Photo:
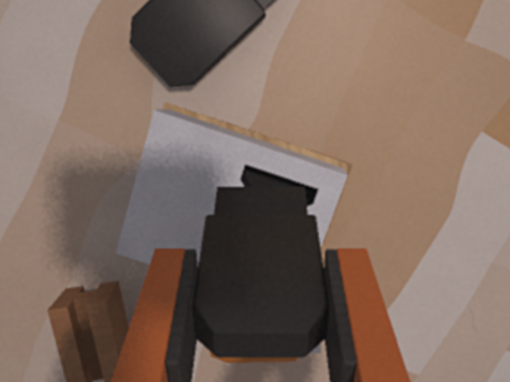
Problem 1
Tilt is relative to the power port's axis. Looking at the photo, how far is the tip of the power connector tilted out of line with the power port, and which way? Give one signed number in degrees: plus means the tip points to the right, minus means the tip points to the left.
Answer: -4°
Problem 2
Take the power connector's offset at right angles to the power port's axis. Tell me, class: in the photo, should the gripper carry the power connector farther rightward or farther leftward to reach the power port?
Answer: It should carry it farther rightward.
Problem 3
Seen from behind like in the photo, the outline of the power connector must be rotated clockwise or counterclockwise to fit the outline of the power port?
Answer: clockwise
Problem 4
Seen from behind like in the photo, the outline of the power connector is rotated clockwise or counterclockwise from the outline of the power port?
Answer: counterclockwise
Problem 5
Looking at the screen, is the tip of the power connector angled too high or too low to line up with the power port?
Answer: Too high
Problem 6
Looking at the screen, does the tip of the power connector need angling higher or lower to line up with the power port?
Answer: Lower
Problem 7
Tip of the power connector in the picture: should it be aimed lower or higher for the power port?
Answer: lower
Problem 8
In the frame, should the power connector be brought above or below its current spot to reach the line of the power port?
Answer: Below
